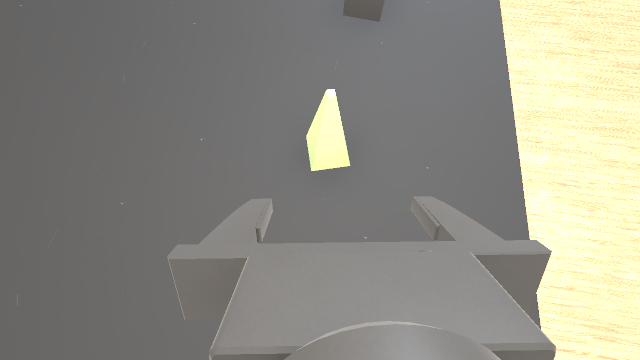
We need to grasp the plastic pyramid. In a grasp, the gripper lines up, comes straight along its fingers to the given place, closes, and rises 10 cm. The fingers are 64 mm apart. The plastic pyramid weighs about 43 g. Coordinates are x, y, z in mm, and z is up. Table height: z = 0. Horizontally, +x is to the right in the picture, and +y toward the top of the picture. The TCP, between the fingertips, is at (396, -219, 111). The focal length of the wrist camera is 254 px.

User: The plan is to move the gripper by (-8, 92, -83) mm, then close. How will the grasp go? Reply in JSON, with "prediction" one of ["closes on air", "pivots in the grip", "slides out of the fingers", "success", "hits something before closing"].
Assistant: {"prediction": "success"}

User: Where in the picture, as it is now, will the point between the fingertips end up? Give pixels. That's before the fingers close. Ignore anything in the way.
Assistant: (322, 124)

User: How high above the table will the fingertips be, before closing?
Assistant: 29 mm
